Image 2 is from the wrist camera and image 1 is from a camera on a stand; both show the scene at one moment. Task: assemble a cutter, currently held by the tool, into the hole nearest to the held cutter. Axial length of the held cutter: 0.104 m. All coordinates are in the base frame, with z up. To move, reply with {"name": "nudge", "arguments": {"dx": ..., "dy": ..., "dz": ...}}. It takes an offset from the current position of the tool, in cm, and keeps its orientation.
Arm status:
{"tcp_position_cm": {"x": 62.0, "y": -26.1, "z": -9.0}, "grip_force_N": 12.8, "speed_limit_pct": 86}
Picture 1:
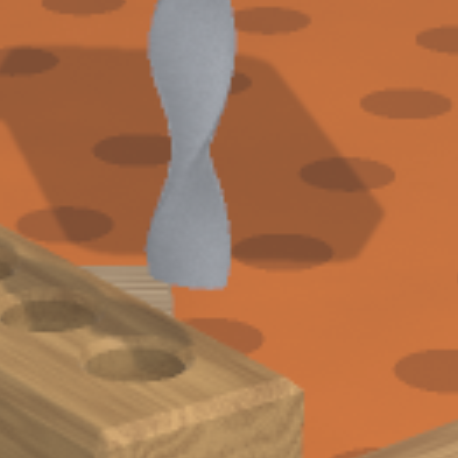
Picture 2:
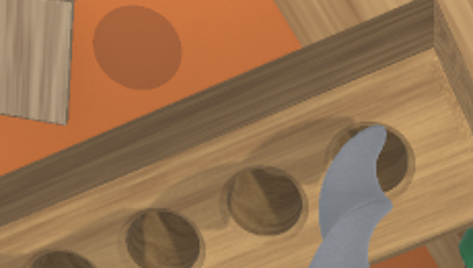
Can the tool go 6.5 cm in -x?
{"name": "nudge", "arguments": {"dx": -6.5, "dy": 0.0, "dz": 0.0}}
